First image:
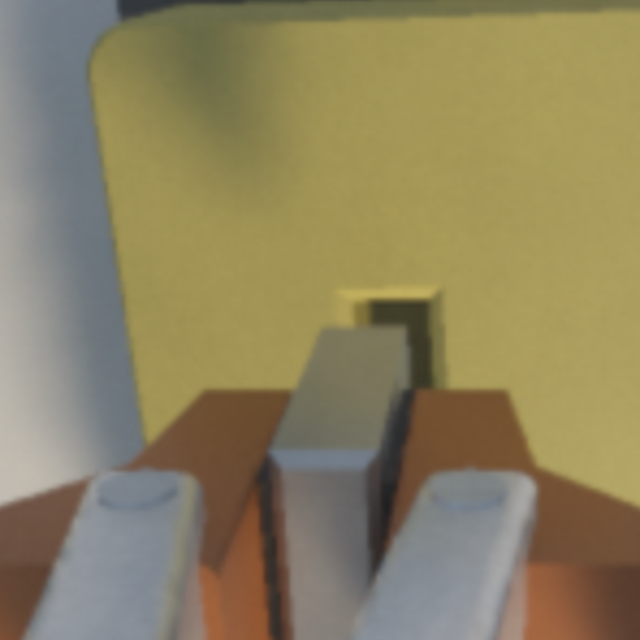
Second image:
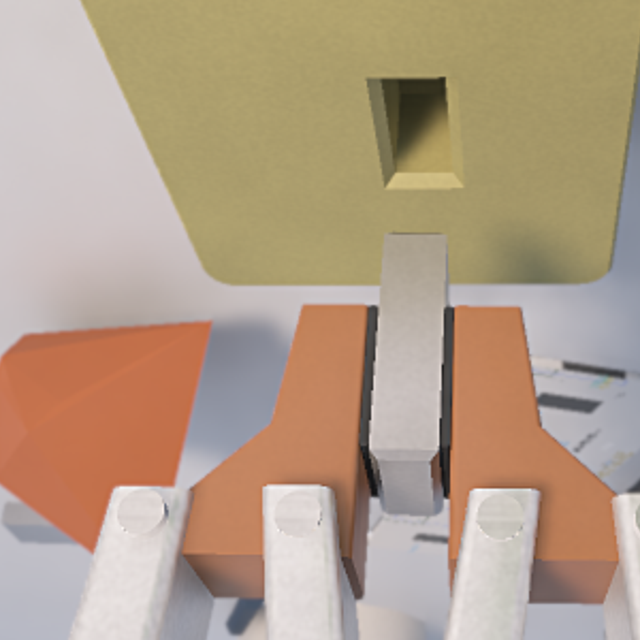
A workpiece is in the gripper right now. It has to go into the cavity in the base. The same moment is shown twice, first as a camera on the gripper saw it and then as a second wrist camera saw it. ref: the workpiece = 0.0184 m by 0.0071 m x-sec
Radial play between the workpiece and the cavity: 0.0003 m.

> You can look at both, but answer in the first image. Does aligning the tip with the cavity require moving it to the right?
Yes

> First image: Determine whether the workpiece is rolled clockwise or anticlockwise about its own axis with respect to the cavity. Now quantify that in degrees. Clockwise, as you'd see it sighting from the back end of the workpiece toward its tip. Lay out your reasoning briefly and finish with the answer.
Across its tip, its midline runs from (339, 423) to (400, 423)
Matched to the cavity, that would run from (339, 424) to (400, 422)
So it's rolled about 2° clockwise
Answer: 2 degrees clockwise

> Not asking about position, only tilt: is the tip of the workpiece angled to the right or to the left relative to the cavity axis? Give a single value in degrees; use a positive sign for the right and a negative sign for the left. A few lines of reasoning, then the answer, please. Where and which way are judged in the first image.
Tip at (370, 423)
20 mm back along its center line: (343, 529)
If it were straight, that would be at (341, 529)
The difference has a component of 2.1 px to the right
At about 13.92 px/mm, that's 2.1 / 13.92 = 0.2 mm
Its back end leans asin(0.2 / 20) = 1° that way, so its tip points to the left
Answer: -1

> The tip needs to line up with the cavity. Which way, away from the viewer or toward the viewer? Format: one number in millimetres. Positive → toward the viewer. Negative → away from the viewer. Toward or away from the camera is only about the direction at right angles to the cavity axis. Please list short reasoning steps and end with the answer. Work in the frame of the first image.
The first image: tip at (370, 423), cavity at (395, 393)
The second image: tip at (419, 270), cavity at (418, 136)
Let g be the gap along the axis, d the offset away from the first image's camera, and s the offset to the right in the first image
s ≈ -1.6 mm
In the first image it looks 3.1 mm out along the axis: 0.37 g + 0.93 d + 0.02 s = 3.1
In the second image it looks 15.9 mm out along the axis: 0.79 g - 0.61 d - 0.12 s = 15.9
Solving: g = 17.2 mm, d = -3.5 mm
Answer: -3.5

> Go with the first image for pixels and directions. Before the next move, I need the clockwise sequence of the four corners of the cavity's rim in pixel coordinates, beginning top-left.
(349, 304), (428, 301), (438, 477), (364, 479)

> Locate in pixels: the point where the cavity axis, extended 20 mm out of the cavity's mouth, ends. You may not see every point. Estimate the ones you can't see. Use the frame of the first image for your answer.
(375, 476)

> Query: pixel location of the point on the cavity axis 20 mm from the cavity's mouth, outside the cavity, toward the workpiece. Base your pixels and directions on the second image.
(411, 273)

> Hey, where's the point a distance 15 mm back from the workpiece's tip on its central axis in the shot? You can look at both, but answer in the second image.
(413, 383)

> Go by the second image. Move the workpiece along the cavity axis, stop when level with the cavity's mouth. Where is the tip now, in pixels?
(424, 155)

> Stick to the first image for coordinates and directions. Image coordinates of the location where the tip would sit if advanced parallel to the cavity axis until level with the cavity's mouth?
(388, 357)

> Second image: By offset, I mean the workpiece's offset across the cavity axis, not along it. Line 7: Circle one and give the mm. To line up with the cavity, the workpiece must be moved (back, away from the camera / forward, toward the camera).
Forward, toward the camera, 3.8 mm

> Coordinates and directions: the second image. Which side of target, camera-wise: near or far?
Far.

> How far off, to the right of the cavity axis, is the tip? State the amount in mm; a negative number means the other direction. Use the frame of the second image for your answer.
0.9
